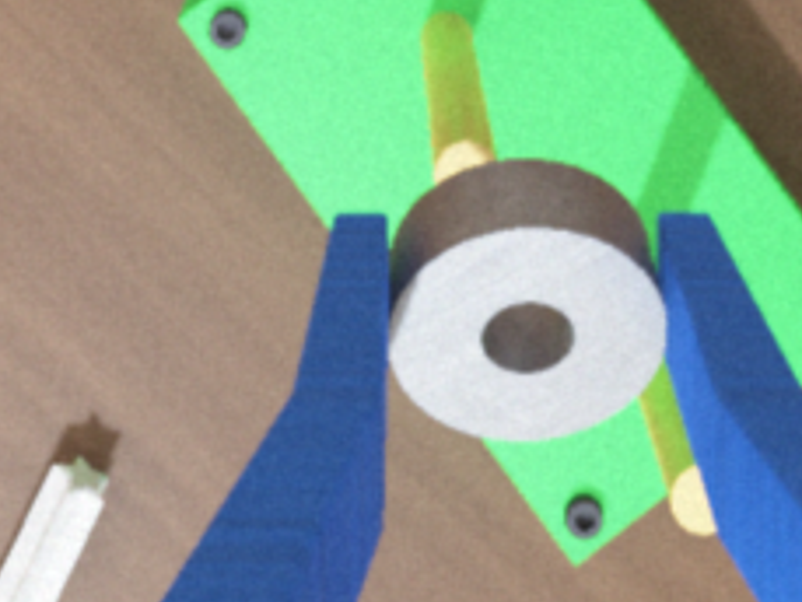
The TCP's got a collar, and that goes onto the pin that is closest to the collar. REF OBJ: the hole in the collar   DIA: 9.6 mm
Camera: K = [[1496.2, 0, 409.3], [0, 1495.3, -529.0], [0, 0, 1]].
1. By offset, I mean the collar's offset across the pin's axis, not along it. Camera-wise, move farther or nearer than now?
Nearer
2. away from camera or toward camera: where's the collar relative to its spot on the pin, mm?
away from camera, 1.4 mm
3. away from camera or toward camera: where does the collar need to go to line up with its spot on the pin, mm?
toward camera, 1.4 mm
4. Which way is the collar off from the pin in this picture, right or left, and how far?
Right, 3.9 mm
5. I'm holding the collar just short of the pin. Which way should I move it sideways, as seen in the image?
Left.
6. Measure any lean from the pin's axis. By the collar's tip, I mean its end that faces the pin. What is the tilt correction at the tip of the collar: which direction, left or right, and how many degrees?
Left, 4°
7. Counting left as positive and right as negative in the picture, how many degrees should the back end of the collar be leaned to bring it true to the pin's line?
-4°
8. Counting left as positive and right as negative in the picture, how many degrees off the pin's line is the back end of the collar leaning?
4°
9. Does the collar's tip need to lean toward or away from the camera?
It needs to lean away from the camera.
